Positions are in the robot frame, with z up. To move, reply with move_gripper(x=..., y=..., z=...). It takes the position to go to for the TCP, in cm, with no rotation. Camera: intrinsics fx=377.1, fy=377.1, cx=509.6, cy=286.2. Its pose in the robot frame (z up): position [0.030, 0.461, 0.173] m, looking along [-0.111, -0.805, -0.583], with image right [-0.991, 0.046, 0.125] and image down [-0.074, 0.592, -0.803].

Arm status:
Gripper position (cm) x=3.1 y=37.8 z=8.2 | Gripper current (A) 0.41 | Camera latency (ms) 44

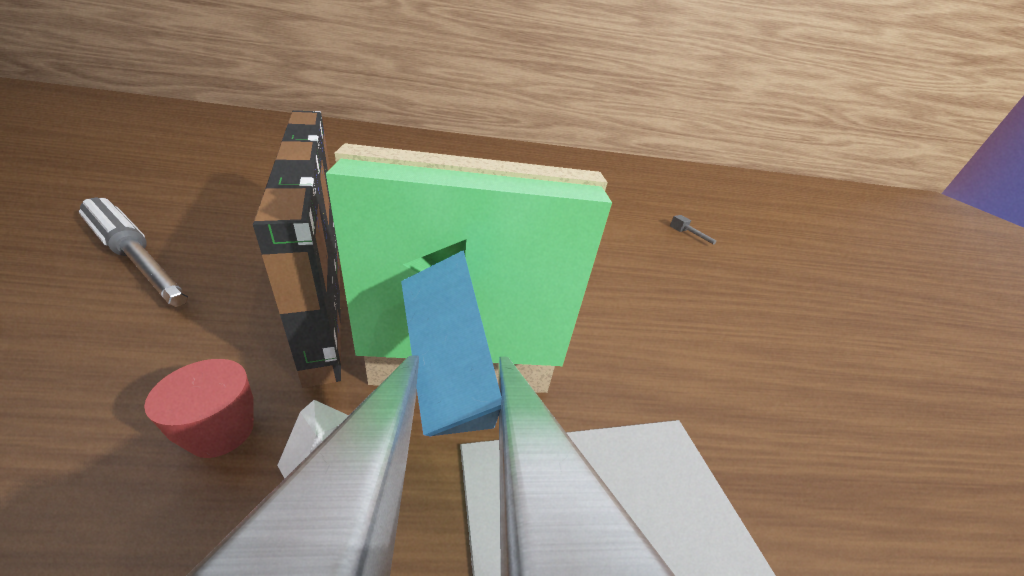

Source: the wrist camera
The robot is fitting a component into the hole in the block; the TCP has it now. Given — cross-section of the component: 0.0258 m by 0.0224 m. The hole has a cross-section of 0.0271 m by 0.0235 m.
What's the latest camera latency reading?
44 ms
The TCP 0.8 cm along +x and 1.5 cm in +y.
move_gripper(x=3.9, y=39.3, z=8.2)
